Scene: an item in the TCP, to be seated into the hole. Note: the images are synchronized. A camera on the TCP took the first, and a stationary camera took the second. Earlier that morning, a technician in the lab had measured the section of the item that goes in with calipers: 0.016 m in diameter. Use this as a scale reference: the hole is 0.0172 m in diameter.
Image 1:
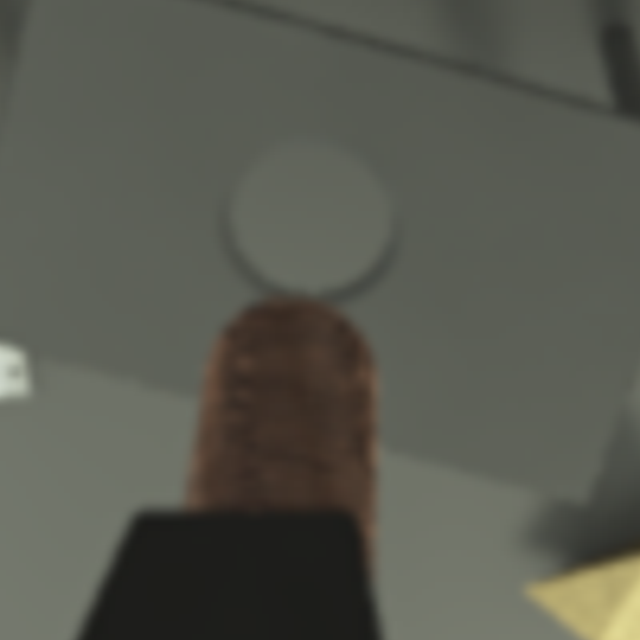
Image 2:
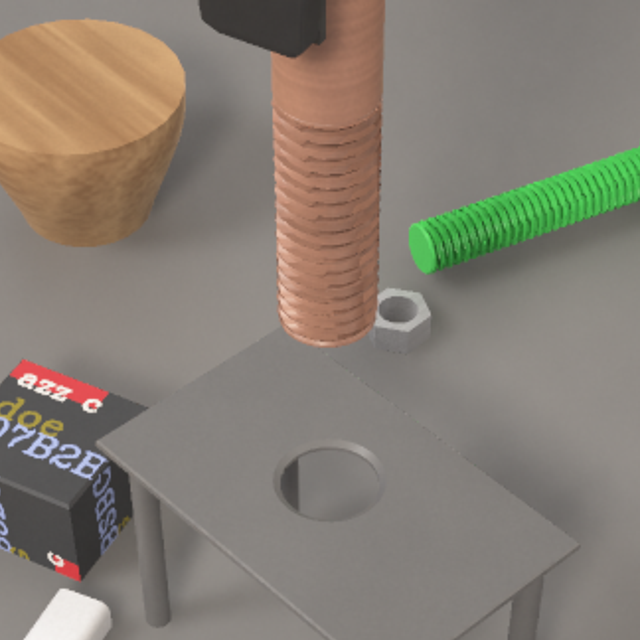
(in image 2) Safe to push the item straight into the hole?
Yes. It's lined up and straight, so push it straight in.
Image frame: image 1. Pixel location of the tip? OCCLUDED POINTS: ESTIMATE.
[292, 371]
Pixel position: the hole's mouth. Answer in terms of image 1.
[310, 224]
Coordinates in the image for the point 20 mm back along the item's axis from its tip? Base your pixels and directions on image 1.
[283, 473]
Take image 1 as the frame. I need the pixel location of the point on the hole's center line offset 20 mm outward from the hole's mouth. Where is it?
[304, 299]
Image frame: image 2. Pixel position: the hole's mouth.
[329, 479]
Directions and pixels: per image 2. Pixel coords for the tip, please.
[327, 315]
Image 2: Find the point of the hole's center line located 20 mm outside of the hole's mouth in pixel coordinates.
[330, 395]
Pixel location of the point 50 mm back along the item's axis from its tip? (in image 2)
[327, 37]
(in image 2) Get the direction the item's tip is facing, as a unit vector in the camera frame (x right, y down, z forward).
[0.00, 0.59, 0.80]
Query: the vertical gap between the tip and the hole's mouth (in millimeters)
36.8 mm
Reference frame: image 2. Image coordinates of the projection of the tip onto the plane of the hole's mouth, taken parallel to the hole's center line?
[327, 478]
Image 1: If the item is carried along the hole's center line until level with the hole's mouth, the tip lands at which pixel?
[305, 224]
